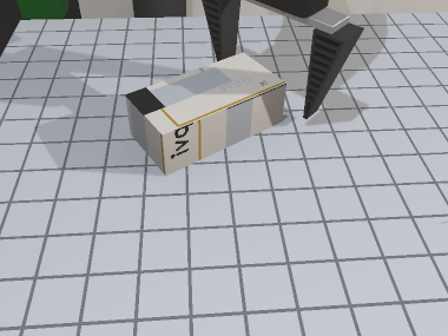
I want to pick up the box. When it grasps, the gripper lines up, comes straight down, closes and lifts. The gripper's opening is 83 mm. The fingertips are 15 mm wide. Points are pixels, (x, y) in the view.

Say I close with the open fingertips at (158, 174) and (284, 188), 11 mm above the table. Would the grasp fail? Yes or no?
Yes
